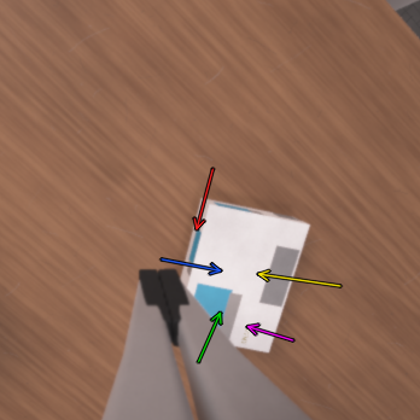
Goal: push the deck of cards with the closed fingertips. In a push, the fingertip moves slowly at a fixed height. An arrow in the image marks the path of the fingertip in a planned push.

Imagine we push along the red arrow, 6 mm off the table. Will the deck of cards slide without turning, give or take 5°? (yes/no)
no
